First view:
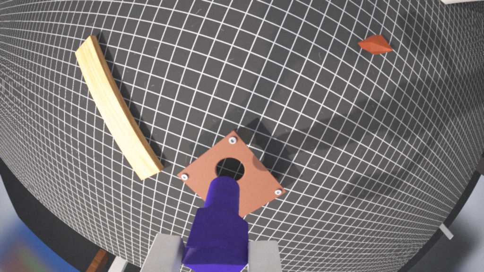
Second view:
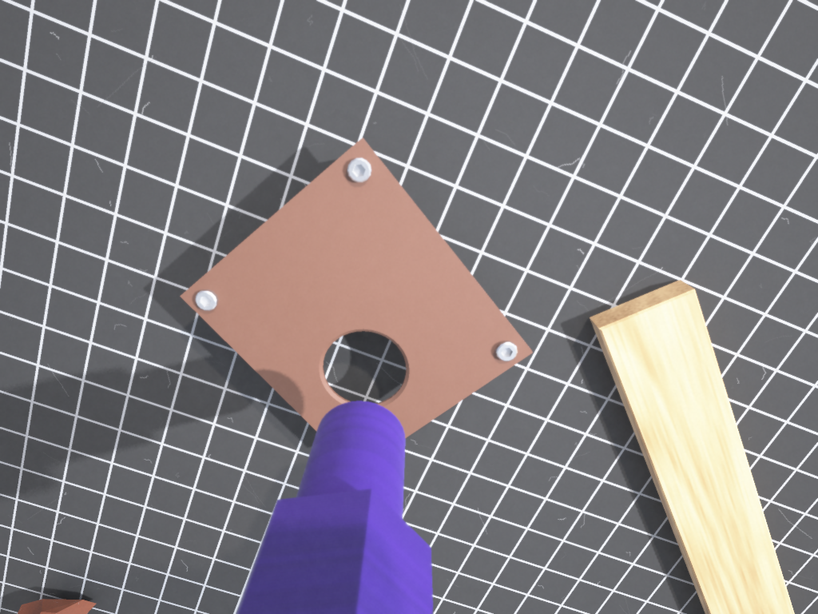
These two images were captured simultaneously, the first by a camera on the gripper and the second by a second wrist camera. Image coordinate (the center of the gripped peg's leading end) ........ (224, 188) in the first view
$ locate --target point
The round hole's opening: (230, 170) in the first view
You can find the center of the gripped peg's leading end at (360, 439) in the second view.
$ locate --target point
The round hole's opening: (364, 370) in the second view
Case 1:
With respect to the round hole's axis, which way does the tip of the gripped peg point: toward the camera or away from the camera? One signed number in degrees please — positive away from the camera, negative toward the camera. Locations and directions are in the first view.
0

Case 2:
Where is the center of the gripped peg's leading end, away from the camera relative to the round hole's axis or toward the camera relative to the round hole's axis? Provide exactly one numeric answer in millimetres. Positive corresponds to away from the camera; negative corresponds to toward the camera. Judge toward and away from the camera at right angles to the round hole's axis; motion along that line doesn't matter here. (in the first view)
-2.5

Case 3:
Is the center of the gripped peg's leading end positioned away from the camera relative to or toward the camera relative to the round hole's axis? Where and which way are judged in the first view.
toward
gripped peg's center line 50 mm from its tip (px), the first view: (215, 246)
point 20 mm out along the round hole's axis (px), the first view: (228, 184)
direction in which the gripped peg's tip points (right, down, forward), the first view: [0.01, -0.35, 0.94]
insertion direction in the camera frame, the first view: [0.01, -0.35, 0.94]
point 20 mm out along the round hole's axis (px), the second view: (356, 407)
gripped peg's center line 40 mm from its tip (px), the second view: (336, 580)
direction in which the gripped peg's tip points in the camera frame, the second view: [0.02, -0.36, 0.93]
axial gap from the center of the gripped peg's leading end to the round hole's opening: 29.9 mm
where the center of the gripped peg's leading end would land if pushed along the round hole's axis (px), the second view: (371, 379)
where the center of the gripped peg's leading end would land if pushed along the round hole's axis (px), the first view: (227, 167)
